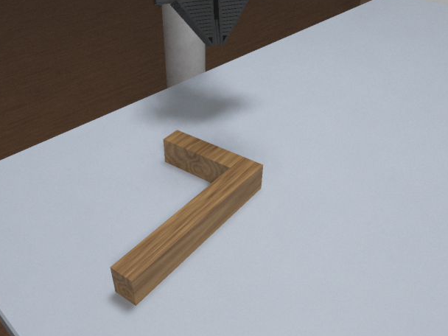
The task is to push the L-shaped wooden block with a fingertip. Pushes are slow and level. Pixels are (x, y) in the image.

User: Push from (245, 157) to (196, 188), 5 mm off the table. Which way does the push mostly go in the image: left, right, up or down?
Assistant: left

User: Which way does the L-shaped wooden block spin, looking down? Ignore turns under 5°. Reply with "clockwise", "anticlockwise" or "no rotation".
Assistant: anticlockwise
